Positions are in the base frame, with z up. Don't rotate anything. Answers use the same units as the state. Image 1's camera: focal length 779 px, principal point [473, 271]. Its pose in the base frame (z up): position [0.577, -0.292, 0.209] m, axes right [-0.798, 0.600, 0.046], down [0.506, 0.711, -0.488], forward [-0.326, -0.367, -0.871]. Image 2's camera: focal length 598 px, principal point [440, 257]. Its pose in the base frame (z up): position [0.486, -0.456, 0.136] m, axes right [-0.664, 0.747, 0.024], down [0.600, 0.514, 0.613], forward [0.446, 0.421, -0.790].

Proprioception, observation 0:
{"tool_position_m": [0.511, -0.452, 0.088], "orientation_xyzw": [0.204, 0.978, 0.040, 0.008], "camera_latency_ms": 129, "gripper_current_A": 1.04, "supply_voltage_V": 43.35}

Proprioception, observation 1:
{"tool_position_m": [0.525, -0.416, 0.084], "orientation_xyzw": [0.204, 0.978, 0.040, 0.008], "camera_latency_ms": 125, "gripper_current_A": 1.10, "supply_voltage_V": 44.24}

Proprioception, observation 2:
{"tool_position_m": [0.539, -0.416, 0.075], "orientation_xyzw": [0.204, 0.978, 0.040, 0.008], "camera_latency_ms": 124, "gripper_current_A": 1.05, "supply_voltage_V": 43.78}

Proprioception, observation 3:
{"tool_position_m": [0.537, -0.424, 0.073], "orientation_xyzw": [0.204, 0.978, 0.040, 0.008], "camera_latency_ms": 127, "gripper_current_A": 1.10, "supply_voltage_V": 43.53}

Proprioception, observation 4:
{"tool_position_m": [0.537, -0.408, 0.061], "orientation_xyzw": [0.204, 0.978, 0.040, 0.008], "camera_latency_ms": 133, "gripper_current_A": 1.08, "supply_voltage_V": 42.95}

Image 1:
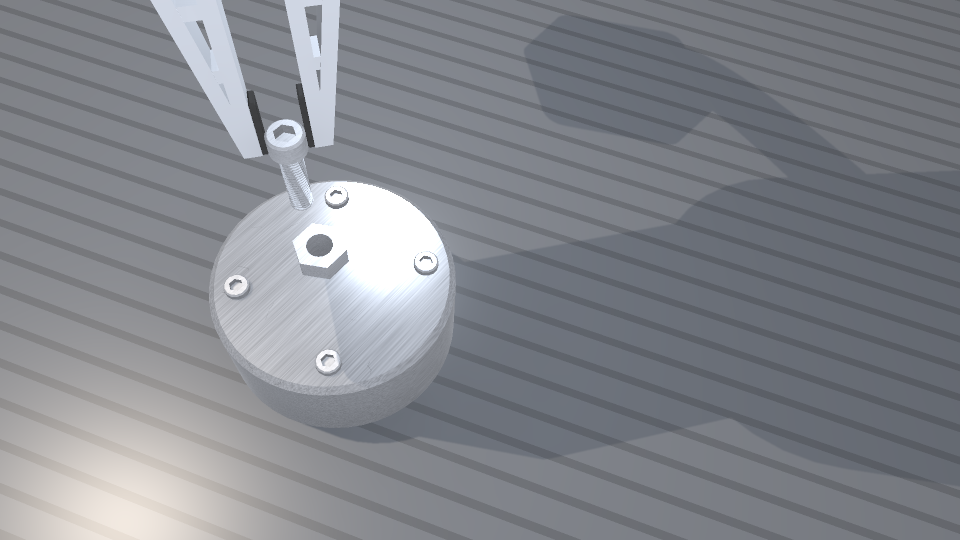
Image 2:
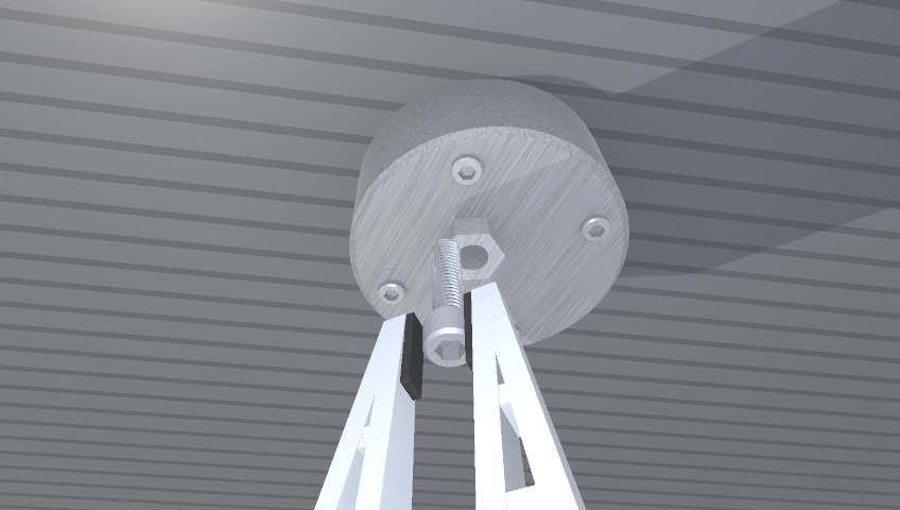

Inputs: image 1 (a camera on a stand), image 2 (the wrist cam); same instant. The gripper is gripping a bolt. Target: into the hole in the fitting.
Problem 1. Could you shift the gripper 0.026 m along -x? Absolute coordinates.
[0.511, -0.408, 0.061]

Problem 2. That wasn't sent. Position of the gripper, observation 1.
[0.525, -0.416, 0.084]

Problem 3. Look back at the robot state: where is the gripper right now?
[0.537, -0.408, 0.061]
